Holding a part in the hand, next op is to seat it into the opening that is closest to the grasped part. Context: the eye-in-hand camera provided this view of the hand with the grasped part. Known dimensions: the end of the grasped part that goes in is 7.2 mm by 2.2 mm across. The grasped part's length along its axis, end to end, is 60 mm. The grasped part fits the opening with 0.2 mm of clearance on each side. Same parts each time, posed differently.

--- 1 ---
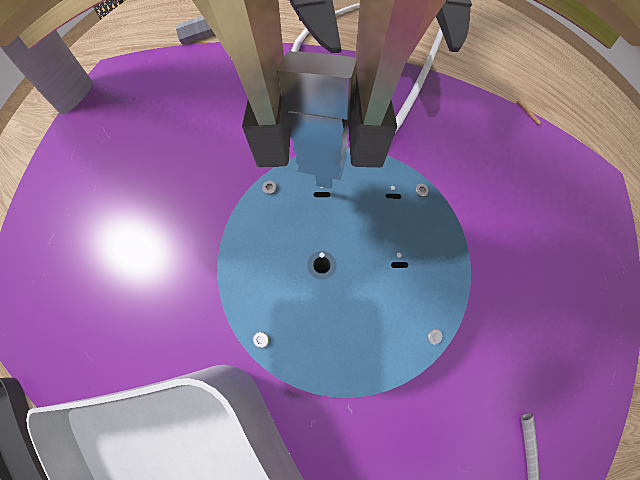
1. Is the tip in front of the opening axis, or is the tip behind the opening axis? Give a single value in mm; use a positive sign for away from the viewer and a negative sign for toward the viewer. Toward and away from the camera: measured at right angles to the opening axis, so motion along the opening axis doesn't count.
1.2

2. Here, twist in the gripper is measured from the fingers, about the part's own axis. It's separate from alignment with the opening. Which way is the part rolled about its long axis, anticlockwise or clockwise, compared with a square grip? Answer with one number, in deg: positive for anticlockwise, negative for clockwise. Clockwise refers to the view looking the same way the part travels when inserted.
-14

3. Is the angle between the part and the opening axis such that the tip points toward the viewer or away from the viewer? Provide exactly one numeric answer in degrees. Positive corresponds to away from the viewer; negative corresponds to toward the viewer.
0

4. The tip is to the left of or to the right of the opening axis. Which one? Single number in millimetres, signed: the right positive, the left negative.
0.7

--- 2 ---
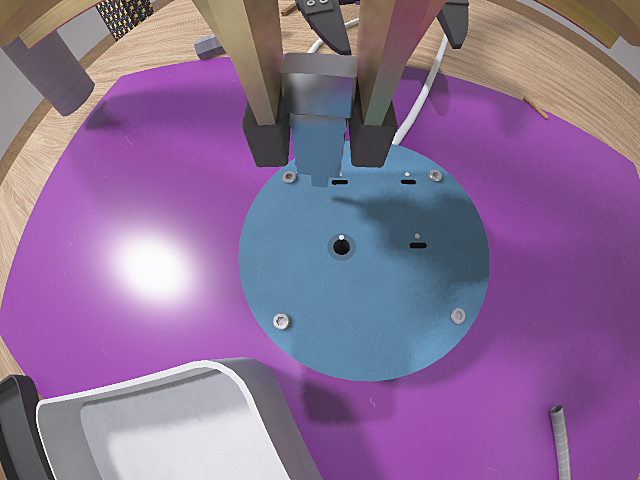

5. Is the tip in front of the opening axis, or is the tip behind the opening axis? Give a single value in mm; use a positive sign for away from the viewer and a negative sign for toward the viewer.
-6.1

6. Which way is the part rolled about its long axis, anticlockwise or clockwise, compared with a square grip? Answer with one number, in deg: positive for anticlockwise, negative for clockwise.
-6

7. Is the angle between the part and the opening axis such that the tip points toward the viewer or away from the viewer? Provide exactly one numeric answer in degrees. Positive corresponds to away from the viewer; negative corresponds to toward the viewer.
5

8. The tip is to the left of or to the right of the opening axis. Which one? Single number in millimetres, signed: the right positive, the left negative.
-8.7

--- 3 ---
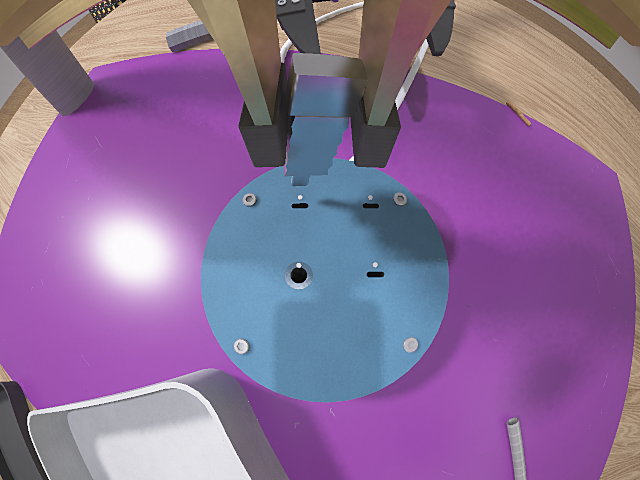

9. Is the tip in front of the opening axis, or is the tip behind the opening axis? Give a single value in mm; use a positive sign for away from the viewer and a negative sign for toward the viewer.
4.7

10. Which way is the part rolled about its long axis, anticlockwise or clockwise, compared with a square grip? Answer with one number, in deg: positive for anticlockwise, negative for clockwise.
8

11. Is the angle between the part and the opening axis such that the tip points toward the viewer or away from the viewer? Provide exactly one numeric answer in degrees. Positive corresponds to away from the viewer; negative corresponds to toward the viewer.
2

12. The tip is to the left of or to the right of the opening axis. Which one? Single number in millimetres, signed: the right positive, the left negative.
1.1

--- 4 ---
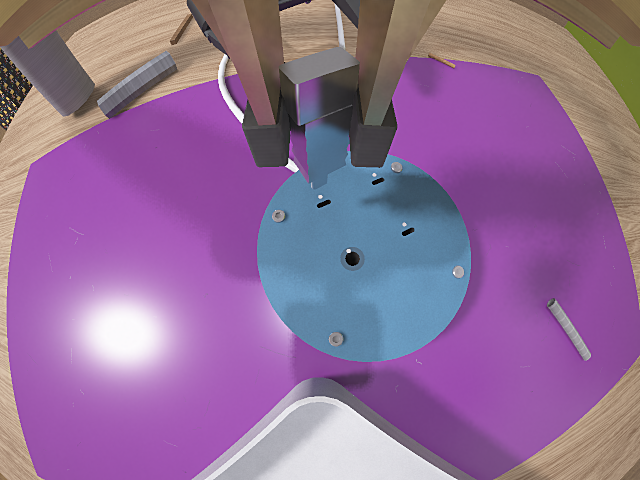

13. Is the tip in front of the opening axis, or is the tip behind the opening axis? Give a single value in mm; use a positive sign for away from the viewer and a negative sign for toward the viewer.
-2.6

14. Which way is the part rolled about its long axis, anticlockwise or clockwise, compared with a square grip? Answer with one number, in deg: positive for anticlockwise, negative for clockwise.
31

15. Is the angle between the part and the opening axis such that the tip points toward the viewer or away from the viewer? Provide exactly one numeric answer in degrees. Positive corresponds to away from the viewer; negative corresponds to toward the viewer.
0

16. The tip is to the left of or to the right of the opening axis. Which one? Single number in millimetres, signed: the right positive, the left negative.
-2.1

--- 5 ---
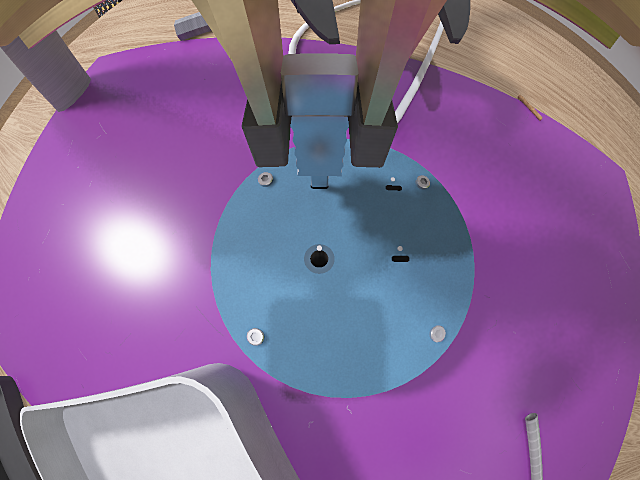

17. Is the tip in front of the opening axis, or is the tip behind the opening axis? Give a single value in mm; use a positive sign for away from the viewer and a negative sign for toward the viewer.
0.0

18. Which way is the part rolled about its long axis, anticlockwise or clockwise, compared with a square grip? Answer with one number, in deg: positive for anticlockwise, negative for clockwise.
0

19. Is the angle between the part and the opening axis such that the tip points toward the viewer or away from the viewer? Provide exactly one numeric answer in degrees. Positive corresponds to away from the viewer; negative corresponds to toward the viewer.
0

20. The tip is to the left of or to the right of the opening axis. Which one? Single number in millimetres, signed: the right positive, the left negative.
0.0

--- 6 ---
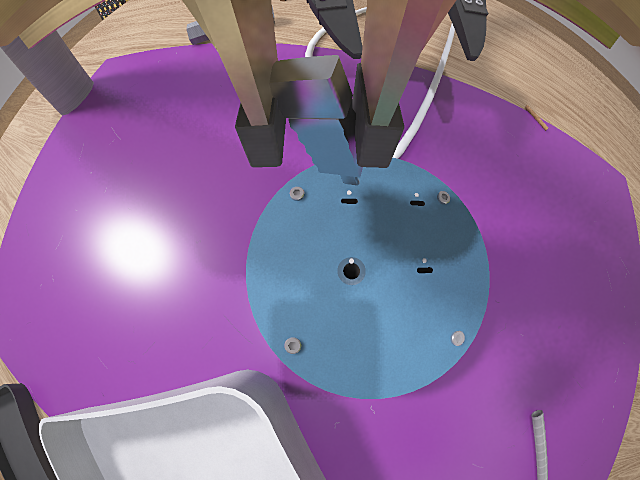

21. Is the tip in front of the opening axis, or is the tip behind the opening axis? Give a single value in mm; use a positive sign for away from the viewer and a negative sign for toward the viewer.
3.6

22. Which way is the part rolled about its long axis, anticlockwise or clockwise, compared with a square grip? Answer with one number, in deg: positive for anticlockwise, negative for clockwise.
-16

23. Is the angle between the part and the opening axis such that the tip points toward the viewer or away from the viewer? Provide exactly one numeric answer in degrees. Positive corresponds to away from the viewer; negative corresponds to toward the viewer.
5

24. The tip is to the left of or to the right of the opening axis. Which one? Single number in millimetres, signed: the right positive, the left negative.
-0.9

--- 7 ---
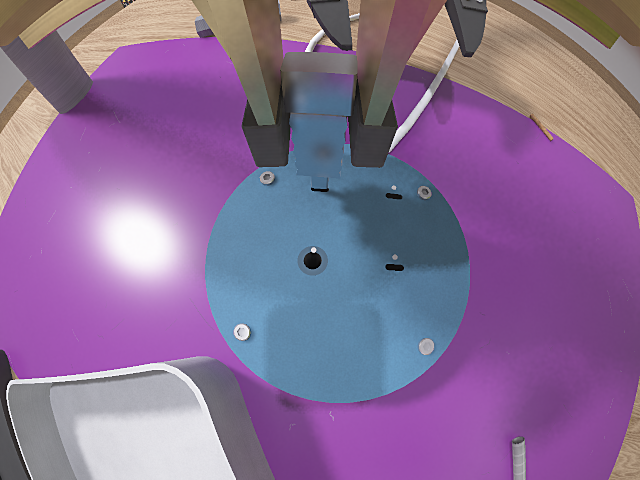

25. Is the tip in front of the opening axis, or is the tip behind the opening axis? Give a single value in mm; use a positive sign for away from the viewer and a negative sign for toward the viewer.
-0.1

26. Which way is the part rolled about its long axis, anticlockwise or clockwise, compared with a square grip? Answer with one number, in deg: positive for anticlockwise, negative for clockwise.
-5

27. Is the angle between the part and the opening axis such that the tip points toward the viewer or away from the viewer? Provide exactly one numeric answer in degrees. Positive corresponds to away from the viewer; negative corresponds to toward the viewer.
0

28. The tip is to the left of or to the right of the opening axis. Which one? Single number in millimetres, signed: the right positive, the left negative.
-0.2

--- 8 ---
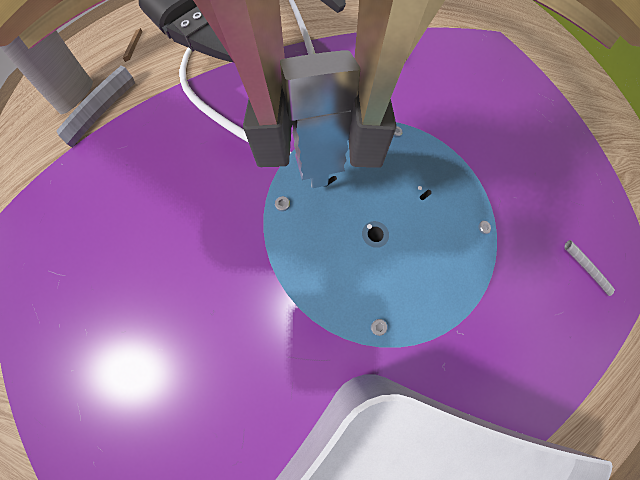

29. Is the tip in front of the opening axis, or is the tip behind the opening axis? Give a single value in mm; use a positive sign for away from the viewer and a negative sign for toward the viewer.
-5.4

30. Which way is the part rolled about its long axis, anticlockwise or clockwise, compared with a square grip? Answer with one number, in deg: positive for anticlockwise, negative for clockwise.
15

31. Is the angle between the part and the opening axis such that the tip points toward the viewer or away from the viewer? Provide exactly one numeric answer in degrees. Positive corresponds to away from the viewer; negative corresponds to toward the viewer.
0

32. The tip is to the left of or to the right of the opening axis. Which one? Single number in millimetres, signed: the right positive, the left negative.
-4.2
